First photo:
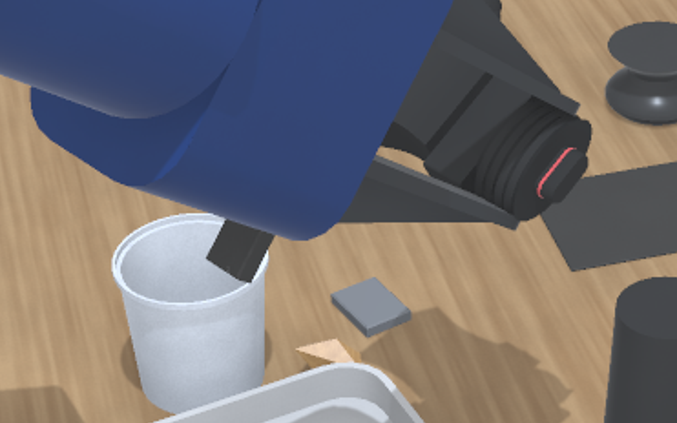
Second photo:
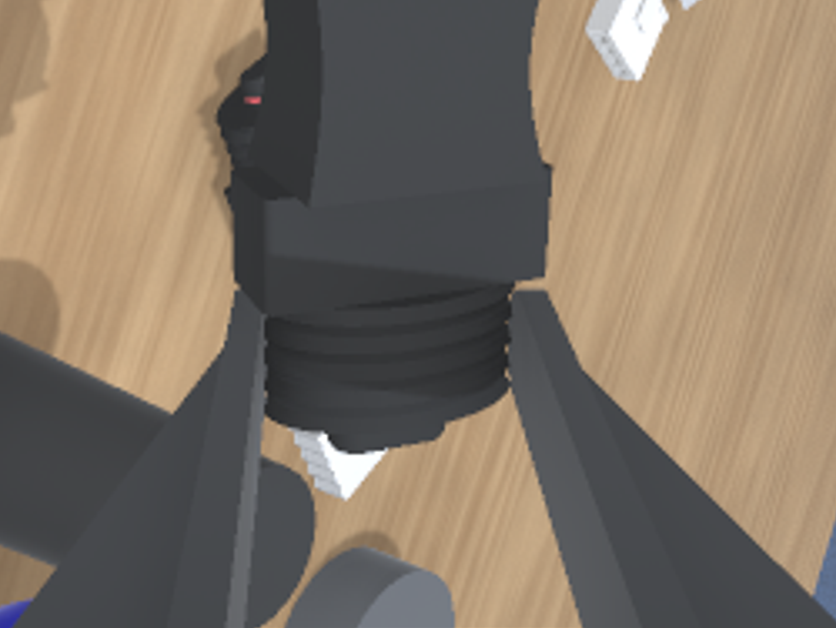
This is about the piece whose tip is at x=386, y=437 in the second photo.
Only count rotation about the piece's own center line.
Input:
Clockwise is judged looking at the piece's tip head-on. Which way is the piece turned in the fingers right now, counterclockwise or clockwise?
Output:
clockwise
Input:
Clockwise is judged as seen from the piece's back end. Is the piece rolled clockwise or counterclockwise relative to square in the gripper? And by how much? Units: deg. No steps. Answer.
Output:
counterclockwise, 21 degrees
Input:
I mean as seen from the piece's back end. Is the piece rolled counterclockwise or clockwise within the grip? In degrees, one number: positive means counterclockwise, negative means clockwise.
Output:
21
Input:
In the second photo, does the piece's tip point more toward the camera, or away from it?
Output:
away
